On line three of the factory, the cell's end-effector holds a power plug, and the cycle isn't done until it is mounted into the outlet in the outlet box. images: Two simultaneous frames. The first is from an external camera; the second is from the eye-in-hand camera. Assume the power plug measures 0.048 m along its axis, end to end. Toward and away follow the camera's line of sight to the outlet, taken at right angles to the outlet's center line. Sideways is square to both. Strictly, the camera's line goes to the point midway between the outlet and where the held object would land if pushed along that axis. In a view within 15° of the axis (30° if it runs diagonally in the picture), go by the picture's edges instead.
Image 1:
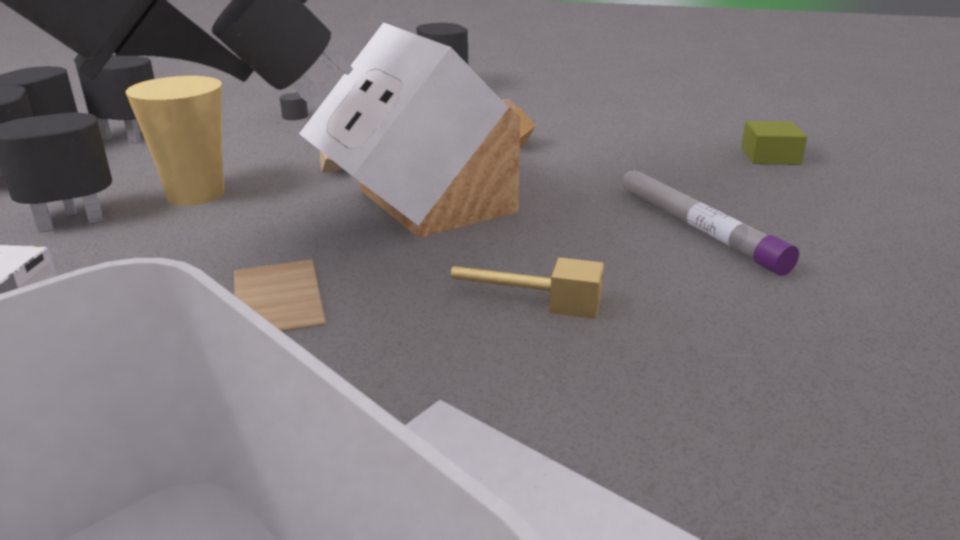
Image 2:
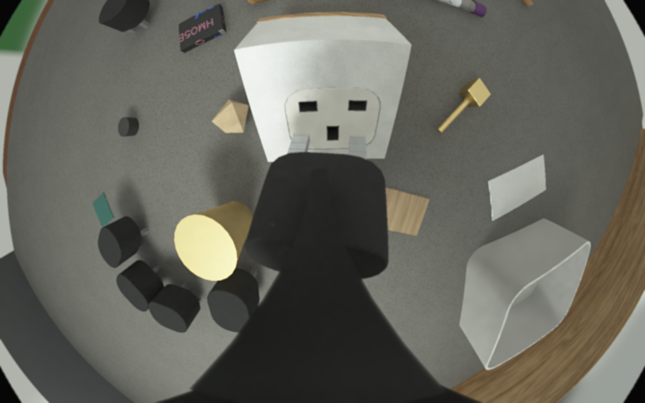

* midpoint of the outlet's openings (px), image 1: [363, 107]
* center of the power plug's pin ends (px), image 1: [327, 84]
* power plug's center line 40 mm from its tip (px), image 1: [255, 16]
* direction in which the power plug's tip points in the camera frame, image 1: [0.62, 0.56, 0.55]
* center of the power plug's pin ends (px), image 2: [329, 154]
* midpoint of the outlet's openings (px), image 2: [332, 121]
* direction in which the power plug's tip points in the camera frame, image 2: [0.11, -0.82, 0.56]
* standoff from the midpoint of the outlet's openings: 0.0191 m
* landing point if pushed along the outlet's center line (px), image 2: [328, 125]
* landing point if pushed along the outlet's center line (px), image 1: [358, 110]
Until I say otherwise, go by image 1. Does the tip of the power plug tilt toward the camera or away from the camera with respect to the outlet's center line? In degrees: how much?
toward, 7°
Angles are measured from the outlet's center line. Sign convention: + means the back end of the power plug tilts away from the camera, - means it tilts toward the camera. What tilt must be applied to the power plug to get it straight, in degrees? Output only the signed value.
-7
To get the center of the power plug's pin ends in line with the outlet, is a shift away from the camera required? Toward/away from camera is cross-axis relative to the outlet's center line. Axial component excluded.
no
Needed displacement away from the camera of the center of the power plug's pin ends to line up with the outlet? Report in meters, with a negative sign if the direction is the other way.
-0.0020
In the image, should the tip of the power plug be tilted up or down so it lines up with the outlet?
up
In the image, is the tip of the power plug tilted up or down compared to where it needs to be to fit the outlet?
down
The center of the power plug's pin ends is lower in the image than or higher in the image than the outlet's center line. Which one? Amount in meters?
lower, 0.0025 m
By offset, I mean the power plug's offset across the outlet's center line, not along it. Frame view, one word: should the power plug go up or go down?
up
